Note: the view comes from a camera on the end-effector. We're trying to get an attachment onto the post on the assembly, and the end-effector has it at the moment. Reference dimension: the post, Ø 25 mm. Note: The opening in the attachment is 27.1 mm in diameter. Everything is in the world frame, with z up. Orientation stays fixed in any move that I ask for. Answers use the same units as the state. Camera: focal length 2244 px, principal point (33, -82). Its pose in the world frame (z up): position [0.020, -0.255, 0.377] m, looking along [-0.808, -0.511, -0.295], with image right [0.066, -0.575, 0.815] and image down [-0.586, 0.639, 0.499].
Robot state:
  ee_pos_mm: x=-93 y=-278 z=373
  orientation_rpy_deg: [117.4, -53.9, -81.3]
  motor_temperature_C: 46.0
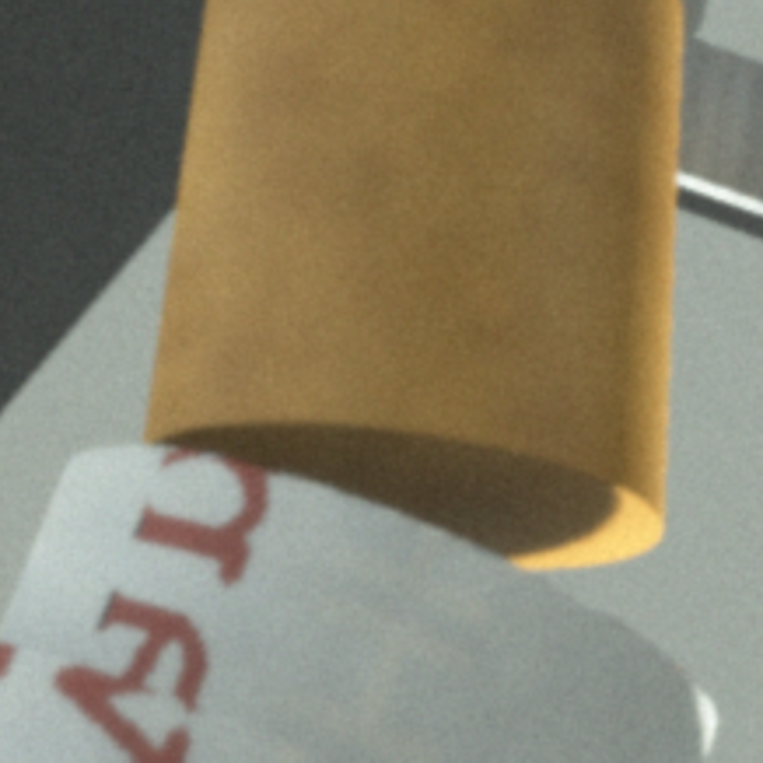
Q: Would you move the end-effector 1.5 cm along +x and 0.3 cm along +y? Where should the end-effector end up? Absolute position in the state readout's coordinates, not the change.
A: x=-78 y=-275 z=373
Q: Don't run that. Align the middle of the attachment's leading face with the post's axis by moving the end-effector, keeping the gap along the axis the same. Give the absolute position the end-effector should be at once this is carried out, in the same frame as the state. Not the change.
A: x=-90 y=-278 z=373
